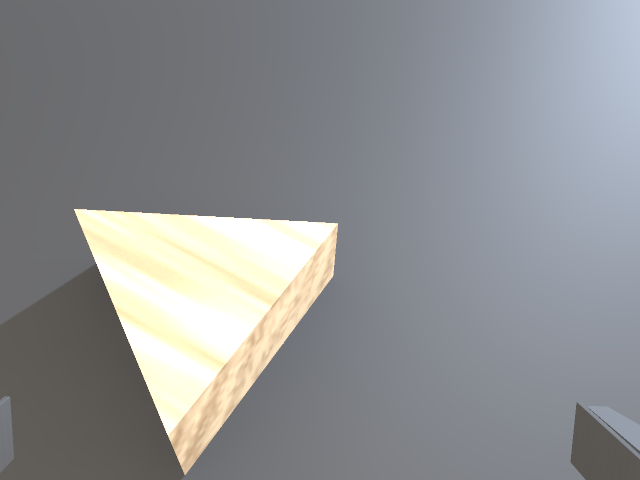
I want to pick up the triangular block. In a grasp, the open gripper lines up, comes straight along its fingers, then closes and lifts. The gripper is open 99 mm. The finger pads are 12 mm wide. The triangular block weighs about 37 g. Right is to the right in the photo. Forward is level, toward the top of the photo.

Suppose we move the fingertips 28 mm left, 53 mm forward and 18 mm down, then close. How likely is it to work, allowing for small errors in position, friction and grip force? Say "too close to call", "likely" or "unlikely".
unlikely
